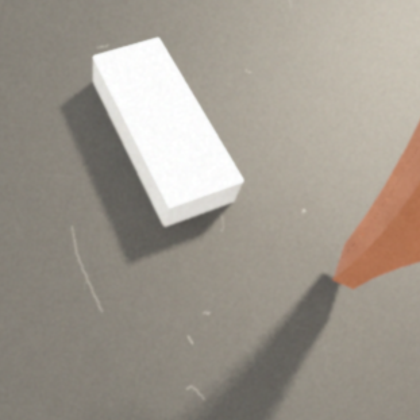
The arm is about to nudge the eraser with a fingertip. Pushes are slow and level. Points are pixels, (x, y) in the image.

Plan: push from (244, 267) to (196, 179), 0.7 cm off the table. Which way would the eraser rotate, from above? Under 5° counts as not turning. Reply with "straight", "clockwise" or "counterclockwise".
straight
